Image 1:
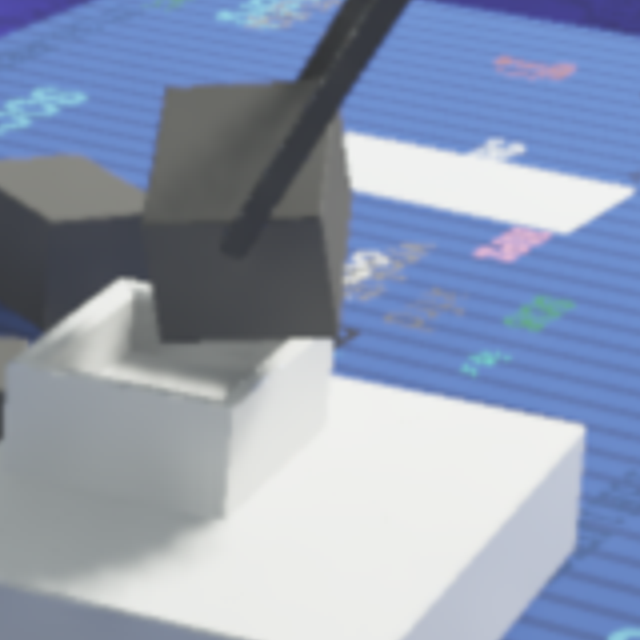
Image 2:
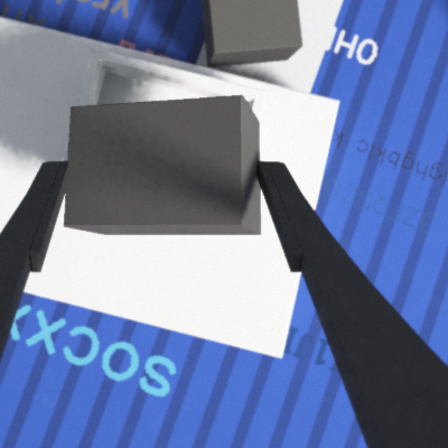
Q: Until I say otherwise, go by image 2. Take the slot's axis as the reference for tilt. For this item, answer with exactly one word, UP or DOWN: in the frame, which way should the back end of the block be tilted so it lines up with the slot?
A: DOWN

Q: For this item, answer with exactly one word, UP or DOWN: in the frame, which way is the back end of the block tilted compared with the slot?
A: UP

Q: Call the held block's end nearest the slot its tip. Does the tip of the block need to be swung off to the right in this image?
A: No.

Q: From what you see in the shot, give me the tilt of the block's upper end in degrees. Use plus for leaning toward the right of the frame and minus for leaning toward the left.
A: -18°

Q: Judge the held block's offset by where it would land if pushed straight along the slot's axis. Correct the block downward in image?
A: No

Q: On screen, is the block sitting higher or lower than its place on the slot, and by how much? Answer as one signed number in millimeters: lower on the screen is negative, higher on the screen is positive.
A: -13 mm

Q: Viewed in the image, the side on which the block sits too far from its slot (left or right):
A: Right

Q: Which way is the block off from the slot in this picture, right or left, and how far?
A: Right, 5 mm

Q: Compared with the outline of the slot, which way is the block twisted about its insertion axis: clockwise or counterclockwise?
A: It's twisted counterclockwise.

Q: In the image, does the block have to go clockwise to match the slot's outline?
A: Yes.
